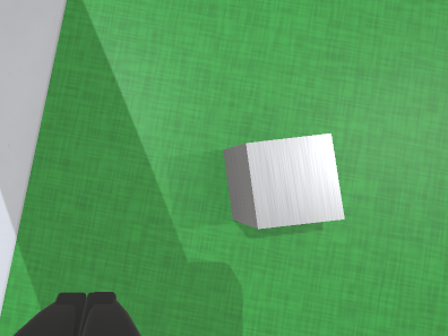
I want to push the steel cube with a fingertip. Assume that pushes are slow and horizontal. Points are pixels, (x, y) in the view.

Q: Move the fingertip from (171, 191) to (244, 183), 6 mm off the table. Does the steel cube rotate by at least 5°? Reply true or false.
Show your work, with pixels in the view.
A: In the view, it goes mostly right.
The center of mass is at (277, 180). Projected to the push's height, it's at (266, 180).
The push's line passes through the center of mass.
Pushing right, through the center of mass, slides it with almost no turn.
Answer: false
